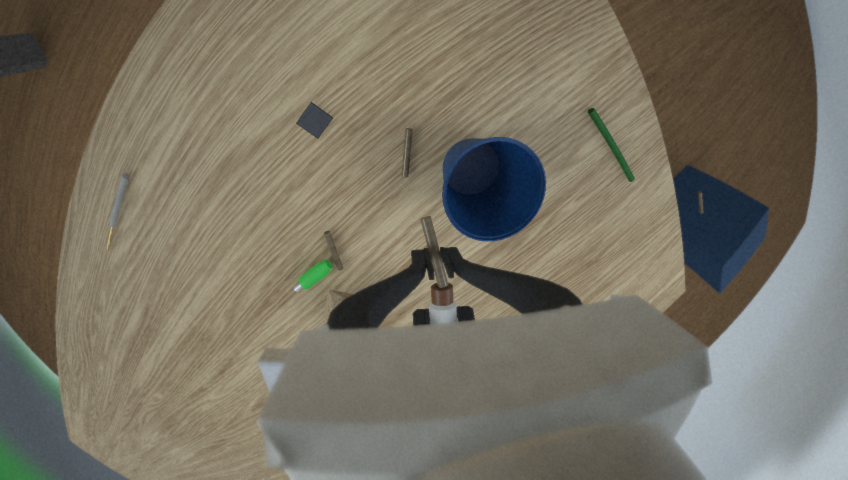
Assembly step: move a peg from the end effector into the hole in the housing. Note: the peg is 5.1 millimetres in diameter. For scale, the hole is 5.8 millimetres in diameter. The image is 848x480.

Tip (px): (443, 285)
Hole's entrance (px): (441, 285)
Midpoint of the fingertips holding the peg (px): (434, 251)
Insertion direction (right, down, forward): [0.06, 0.97, 0.23]
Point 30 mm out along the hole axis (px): (439, 226)
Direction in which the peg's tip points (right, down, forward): [0.25, 0.94, 0.22]
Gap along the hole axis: 1 mm
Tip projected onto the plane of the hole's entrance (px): (443, 287)
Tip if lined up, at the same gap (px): (441, 283)
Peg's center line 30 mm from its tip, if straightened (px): (440, 224)
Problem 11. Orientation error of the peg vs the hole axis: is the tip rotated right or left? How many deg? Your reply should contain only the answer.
Right, 11°
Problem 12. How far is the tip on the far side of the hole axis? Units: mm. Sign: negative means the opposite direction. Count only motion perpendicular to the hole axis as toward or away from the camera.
-3
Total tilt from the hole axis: 11°
